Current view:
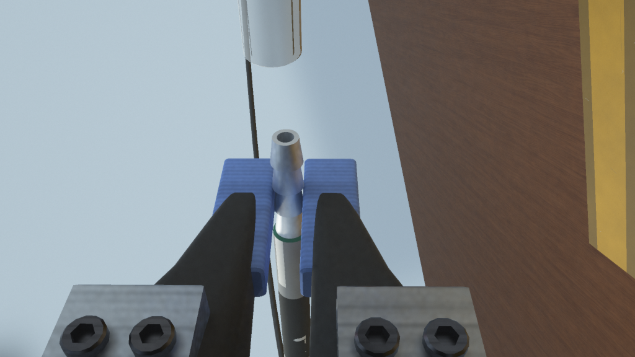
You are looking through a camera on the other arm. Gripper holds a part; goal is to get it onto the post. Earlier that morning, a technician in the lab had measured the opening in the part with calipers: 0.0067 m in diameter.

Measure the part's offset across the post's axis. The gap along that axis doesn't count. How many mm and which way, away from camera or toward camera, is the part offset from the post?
1.4 mm toward the camera.
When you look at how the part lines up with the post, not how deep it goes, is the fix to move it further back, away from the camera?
Yes
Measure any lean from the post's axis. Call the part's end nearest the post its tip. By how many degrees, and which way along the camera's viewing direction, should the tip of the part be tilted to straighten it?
2.5° toward the camera
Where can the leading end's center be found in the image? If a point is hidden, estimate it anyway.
(272, 52)
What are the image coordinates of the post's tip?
(285, 137)
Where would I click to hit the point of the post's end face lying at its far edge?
(284, 129)
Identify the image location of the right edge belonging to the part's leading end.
(301, 51)
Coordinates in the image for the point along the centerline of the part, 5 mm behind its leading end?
(270, 22)
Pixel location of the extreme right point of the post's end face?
(299, 136)
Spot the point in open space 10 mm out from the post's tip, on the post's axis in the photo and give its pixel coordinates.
(282, 89)
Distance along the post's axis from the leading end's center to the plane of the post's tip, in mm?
17.6 mm
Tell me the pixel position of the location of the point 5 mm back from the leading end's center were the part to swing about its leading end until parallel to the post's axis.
(270, 22)
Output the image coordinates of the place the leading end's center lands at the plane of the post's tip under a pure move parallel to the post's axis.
(278, 142)
